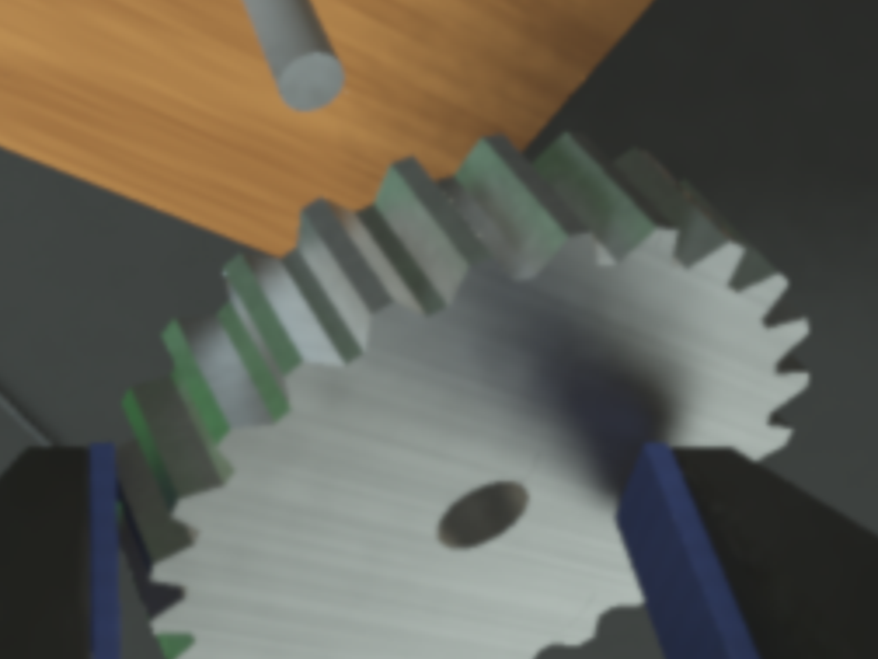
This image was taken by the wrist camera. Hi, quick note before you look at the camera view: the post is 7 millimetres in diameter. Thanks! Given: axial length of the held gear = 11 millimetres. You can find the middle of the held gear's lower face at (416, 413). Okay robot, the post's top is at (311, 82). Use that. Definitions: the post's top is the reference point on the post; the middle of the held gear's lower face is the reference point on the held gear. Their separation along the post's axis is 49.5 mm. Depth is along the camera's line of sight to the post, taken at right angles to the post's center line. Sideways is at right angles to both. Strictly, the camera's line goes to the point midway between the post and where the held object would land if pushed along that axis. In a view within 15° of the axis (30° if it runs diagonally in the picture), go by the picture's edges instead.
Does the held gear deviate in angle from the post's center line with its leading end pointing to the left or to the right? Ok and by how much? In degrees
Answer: 9° left
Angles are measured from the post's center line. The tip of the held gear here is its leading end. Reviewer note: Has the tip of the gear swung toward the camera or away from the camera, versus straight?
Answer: The tip has swung 5° toward the camera.
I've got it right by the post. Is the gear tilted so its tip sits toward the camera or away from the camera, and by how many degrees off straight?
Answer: Tip toward the camera, 5°
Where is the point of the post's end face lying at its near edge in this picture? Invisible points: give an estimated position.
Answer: (301, 56)
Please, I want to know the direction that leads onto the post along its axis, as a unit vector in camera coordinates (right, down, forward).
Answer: [-0.11, -0.70, 0.70]
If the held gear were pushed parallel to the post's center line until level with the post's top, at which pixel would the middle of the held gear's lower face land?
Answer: (285, 88)
